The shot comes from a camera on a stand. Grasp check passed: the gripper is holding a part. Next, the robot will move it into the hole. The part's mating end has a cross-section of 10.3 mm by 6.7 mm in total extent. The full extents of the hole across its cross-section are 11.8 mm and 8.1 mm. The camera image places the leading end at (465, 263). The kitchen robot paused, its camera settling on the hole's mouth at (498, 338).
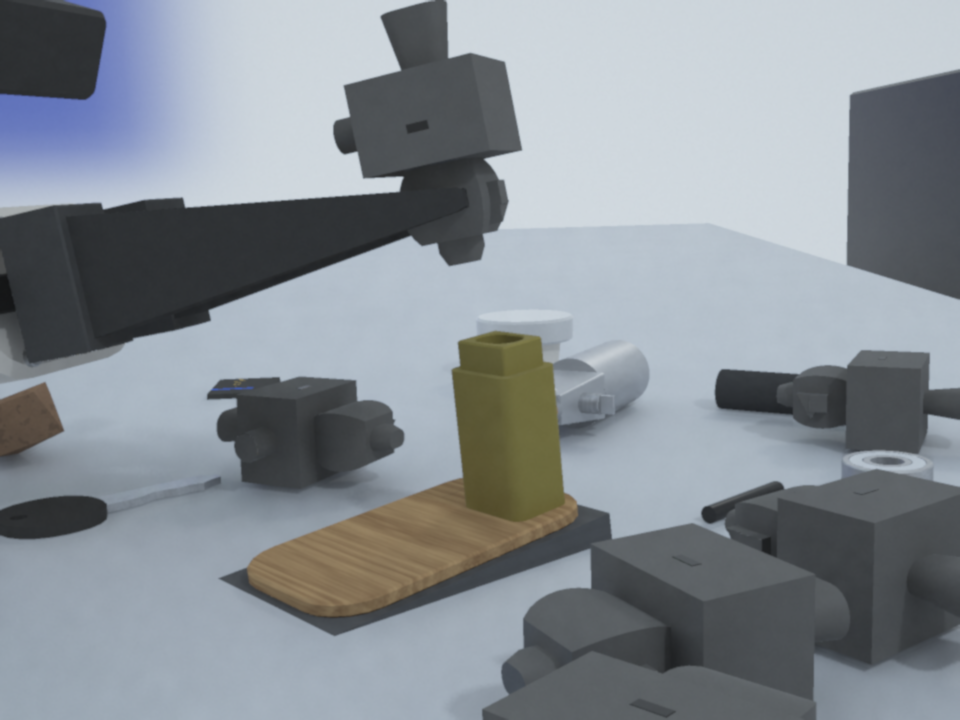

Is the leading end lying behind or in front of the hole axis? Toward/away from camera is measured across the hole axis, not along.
behind
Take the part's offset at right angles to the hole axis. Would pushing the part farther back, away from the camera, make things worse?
Yes
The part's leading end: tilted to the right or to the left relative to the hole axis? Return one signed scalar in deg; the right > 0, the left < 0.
6
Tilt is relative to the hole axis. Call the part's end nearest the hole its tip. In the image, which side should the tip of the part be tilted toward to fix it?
Left
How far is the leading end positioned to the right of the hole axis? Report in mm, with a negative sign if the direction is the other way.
-6
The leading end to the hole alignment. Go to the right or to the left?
right
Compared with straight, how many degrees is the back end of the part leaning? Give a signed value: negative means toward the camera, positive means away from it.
+7°
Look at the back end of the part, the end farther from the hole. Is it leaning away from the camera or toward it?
Away
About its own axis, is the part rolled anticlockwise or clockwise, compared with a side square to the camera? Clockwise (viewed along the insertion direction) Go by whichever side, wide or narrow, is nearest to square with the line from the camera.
clockwise
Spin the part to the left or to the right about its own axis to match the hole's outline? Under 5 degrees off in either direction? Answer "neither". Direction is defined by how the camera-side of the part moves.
left
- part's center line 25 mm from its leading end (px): (441, 148)
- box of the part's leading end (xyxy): [449, 259, 481, 266]
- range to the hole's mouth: 25.4 cm
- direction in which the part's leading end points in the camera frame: [0.20, 0.97, 0.10]
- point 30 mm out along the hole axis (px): (485, 201)
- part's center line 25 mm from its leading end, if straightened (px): (453, 146)
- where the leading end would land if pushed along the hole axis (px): (472, 338)
